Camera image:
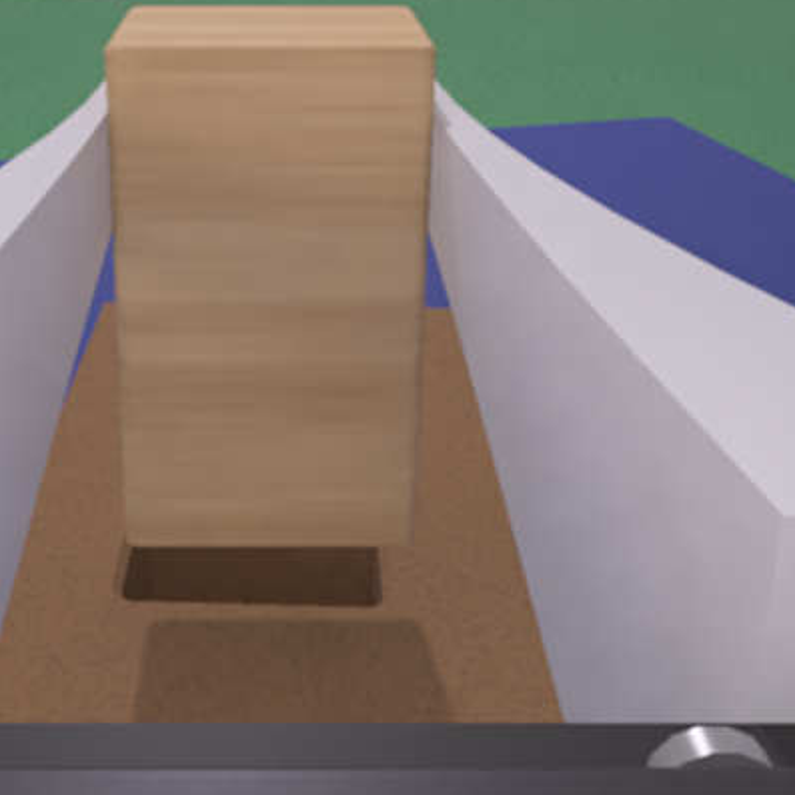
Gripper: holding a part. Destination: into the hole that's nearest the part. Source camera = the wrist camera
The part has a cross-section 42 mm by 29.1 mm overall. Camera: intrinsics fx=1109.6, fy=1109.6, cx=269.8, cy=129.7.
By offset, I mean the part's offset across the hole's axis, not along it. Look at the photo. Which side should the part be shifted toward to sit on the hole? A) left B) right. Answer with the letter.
A
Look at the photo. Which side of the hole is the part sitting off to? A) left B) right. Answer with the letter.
B
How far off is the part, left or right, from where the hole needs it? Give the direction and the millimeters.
3 mm right
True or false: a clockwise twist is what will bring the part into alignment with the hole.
True
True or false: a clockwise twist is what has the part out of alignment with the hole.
False
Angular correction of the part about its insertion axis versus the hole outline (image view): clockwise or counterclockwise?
clockwise
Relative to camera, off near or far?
Near
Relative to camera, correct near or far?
Far
